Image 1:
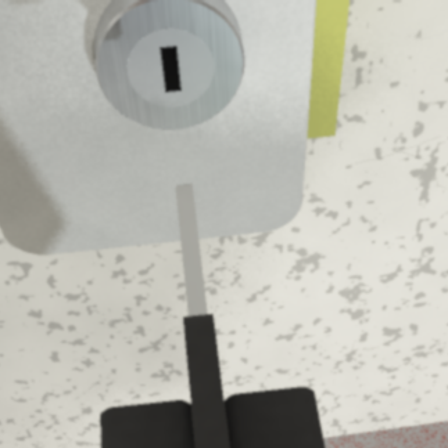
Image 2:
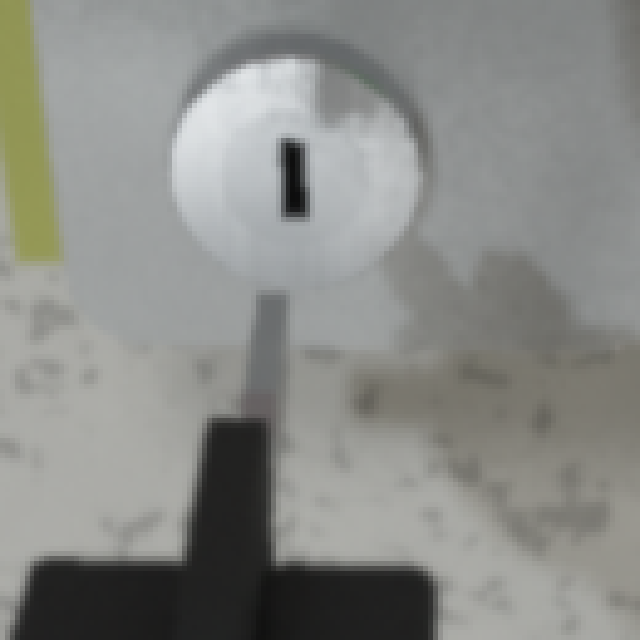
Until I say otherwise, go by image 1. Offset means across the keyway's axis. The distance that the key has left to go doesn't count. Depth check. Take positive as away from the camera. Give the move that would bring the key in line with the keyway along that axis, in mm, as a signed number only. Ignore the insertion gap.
-1.5
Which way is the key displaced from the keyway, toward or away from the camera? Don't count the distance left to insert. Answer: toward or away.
away
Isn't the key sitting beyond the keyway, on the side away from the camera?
Yes
